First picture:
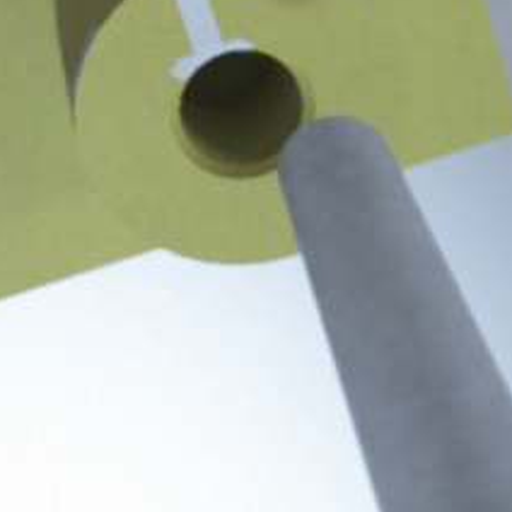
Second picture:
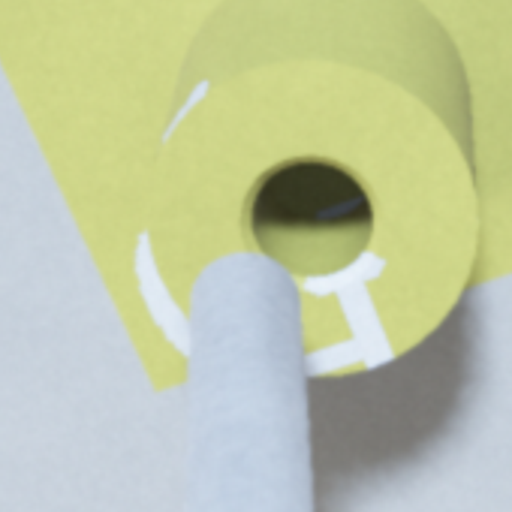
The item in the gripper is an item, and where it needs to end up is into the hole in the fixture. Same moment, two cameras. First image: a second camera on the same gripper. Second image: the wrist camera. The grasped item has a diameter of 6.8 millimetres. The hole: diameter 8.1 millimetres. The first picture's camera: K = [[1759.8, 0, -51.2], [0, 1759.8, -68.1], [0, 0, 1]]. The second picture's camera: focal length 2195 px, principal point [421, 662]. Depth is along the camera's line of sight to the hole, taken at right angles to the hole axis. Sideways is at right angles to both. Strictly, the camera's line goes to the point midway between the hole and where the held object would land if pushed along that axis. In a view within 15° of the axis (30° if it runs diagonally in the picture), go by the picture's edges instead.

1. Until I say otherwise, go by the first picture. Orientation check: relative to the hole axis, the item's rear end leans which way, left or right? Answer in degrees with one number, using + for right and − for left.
-3
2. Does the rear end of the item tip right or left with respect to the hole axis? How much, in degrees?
3 degrees left
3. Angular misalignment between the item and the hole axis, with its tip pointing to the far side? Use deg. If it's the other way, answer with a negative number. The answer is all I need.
4
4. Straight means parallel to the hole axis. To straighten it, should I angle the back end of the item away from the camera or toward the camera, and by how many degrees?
Away from the camera, 4 degrees
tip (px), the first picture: [335, 170]
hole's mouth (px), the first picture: [242, 111]
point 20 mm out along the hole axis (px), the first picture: [302, 245]
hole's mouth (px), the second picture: [311, 224]
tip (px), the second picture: [245, 303]
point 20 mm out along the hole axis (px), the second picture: [297, 355]
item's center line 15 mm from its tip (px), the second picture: [247, 421]
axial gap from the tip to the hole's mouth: 11.2 mm
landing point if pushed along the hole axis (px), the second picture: [257, 234]
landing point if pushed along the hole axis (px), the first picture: [299, 102]
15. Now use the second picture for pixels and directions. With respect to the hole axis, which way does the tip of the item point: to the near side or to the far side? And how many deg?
1 degree to the near side
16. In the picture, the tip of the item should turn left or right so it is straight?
right
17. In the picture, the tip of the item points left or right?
left
